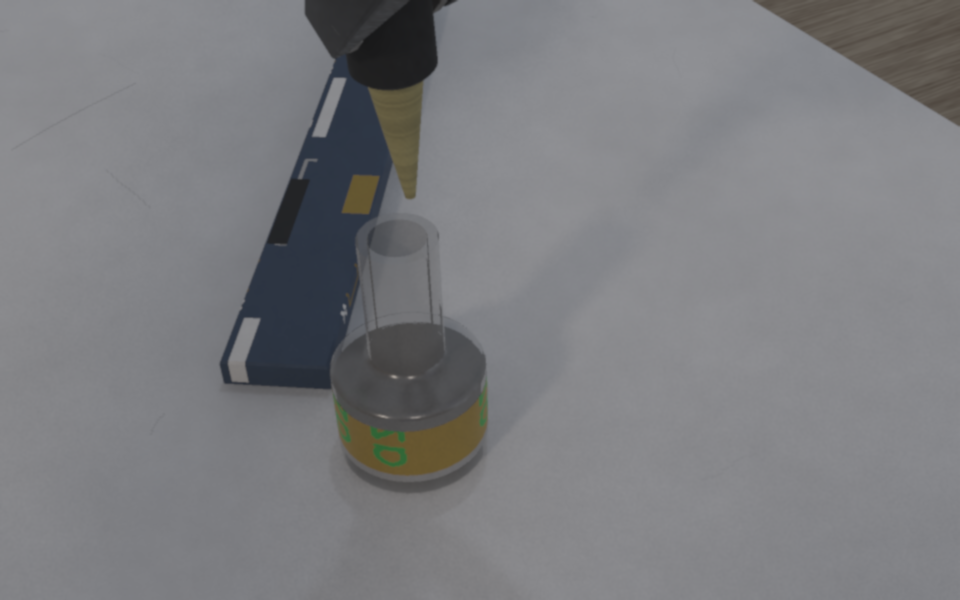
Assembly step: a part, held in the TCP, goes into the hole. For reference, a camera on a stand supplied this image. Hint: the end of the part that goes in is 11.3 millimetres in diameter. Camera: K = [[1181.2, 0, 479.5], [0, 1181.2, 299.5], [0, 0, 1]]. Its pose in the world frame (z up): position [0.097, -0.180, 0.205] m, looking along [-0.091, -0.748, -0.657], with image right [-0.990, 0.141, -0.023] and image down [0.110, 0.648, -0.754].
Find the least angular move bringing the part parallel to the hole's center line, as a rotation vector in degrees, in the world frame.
[1, -3, 0]
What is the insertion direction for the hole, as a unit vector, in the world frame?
[0.00, 0.00, -1.00]
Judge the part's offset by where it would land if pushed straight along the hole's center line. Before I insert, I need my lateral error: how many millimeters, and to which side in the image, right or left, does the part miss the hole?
3.3 mm, right
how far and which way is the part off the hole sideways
3.3 mm right
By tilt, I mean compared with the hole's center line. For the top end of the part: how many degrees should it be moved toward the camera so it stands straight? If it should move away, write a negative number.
-2°
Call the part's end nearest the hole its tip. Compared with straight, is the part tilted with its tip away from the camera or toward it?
It's tilted with its tip away from the camera.
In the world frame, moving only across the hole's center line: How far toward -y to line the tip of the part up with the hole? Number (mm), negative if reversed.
-3.8
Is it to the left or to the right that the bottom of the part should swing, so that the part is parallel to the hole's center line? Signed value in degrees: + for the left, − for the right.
2
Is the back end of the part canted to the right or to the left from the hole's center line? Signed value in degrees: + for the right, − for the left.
-2
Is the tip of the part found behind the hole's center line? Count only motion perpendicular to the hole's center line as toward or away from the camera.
yes
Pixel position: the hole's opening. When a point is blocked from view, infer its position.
(397, 238)
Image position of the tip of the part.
(410, 196)
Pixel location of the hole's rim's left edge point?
(366, 240)
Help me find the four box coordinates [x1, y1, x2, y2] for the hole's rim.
[366, 219, 427, 257]
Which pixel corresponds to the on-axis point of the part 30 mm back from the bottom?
(393, 66)
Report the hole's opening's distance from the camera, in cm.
23.9 cm
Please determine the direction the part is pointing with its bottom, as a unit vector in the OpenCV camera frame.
[0.06, 0.73, 0.68]
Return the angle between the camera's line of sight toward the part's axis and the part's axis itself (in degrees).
53°
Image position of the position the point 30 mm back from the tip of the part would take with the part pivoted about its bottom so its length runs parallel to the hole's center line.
(400, 63)
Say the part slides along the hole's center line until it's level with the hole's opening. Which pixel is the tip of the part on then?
(412, 224)
